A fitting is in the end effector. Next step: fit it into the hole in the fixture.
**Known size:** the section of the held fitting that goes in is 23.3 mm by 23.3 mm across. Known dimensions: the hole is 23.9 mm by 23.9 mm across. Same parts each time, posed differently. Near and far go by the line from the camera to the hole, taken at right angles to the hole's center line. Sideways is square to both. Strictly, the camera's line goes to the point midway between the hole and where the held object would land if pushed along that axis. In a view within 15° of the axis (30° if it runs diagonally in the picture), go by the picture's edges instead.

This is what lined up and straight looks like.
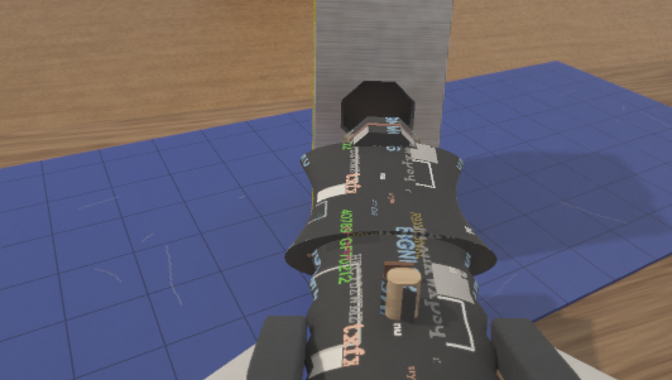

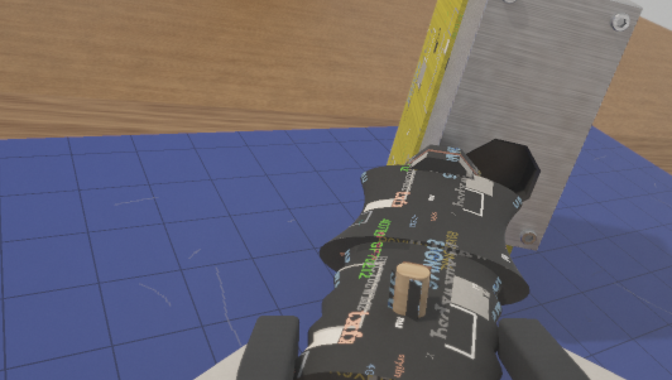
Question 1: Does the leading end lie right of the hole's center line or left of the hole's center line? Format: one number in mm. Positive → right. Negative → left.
-17
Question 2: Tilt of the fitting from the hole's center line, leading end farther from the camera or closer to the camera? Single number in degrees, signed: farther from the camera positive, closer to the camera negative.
12
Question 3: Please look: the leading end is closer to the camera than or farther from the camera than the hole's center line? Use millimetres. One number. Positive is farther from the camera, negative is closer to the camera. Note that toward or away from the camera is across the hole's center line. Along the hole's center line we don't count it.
-8

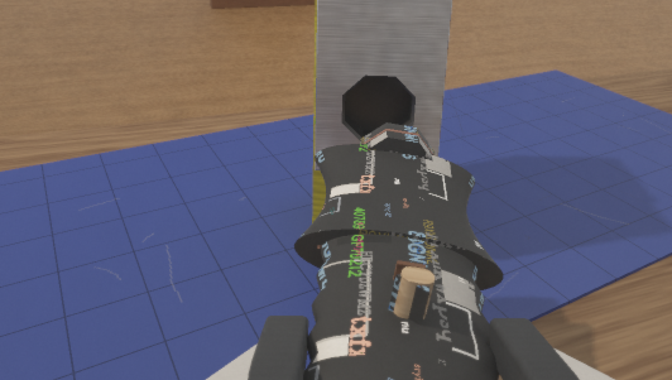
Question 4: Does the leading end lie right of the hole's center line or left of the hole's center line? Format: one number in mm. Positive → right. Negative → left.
3
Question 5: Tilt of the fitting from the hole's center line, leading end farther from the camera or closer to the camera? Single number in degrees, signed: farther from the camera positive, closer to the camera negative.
0
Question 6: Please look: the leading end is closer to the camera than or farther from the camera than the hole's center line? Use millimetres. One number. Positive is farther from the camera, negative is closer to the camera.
5

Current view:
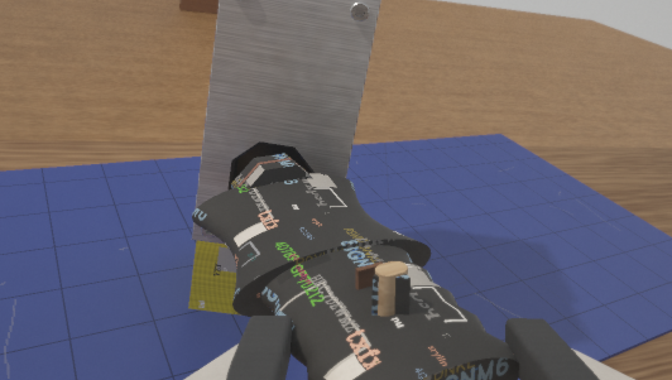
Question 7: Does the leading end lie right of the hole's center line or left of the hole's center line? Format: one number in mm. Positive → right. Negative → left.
0
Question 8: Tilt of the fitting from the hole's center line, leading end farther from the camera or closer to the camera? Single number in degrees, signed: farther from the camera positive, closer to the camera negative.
11
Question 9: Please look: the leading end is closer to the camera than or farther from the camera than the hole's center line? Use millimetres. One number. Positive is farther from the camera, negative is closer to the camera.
0

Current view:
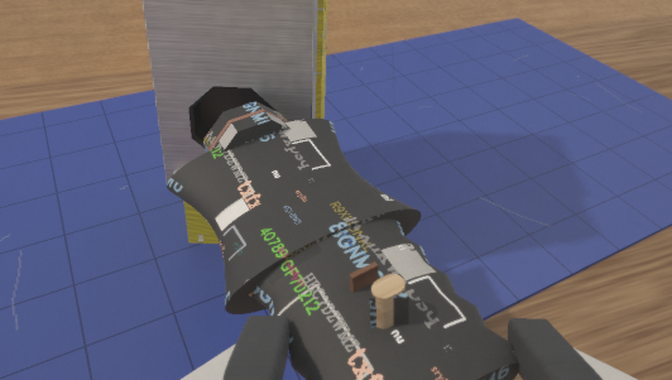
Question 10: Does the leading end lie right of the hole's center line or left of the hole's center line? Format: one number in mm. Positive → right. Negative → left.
4

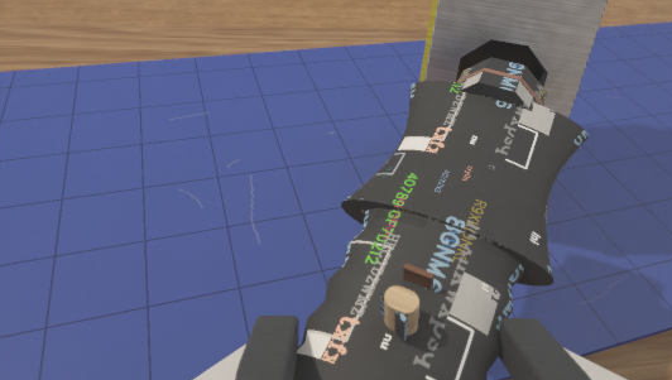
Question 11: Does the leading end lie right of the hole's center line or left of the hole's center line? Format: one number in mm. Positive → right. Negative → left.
1
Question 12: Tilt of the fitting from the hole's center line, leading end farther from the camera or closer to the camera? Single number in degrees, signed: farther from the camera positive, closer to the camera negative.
-9
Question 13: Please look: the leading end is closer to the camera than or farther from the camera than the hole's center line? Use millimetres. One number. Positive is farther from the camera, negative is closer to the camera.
-3

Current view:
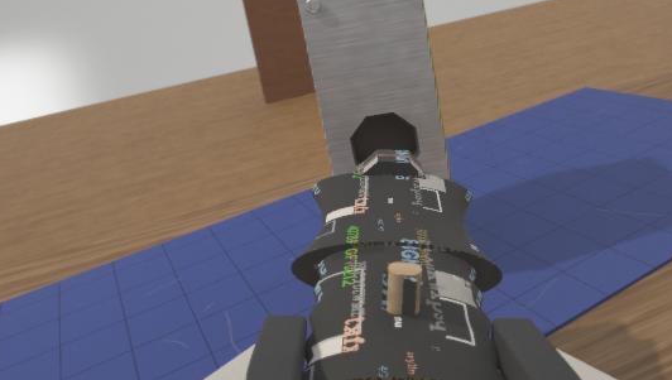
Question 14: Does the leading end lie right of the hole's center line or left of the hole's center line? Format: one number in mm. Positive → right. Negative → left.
1
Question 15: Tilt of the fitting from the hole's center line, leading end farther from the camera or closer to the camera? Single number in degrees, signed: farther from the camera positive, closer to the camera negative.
0
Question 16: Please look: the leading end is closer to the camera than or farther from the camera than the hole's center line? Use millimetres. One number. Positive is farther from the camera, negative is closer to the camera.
-2

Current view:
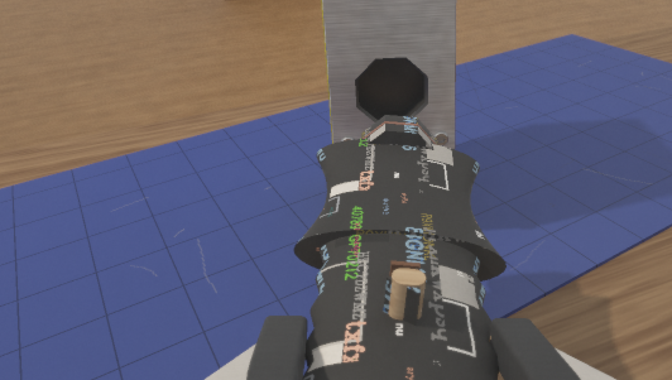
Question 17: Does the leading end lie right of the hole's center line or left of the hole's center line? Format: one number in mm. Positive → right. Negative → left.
-1
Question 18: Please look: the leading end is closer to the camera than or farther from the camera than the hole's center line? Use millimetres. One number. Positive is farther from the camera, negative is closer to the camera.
6
